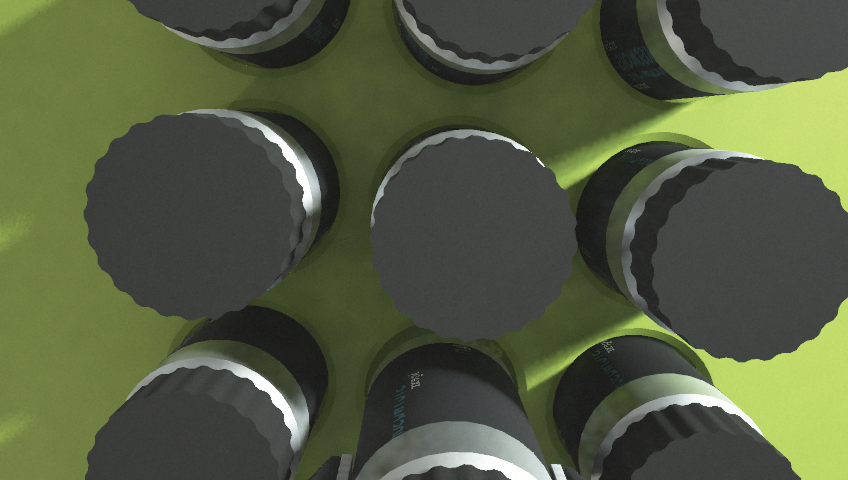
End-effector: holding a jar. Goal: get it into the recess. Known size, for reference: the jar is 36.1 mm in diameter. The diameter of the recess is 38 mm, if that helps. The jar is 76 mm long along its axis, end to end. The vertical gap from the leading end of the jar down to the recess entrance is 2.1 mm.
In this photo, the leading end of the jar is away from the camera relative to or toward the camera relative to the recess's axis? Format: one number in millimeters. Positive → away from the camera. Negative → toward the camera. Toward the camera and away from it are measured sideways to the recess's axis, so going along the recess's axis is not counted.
0.7
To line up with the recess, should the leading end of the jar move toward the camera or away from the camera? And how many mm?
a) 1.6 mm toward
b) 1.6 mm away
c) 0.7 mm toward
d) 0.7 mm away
c
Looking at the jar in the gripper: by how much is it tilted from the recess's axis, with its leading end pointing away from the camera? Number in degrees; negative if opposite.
1
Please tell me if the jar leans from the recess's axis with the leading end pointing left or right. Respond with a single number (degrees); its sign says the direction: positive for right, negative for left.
-1
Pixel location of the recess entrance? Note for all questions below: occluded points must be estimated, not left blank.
(441, 396)
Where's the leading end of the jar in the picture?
(441, 402)
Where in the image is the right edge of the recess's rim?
(518, 390)
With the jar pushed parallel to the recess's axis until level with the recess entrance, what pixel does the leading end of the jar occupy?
(441, 399)
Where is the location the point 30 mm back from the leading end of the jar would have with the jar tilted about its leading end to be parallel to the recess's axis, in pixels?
(445, 463)
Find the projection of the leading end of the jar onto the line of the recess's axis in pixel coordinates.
(441, 399)
